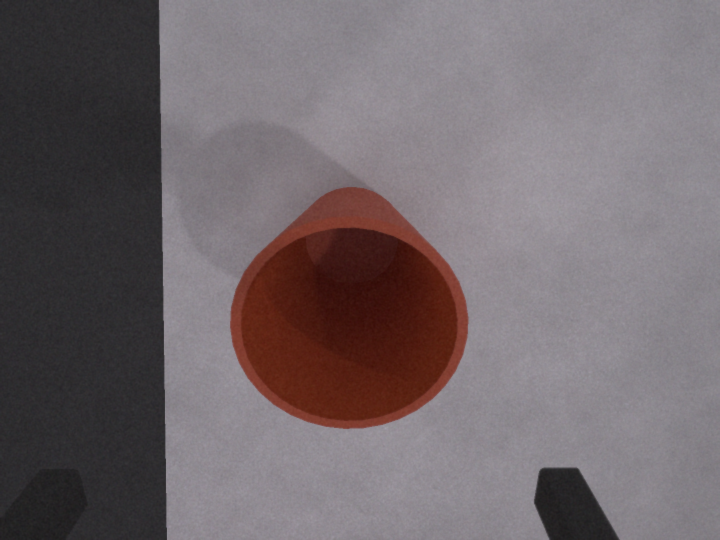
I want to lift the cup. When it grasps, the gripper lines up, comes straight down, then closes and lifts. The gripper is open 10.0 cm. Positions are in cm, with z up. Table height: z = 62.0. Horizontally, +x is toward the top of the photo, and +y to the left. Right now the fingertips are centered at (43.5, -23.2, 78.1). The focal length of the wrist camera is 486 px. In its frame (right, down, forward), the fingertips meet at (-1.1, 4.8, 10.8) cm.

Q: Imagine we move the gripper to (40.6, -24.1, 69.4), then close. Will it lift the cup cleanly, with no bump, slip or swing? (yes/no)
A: no

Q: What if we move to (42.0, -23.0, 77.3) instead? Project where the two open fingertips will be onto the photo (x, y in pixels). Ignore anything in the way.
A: (105, 508) and (509, 507)
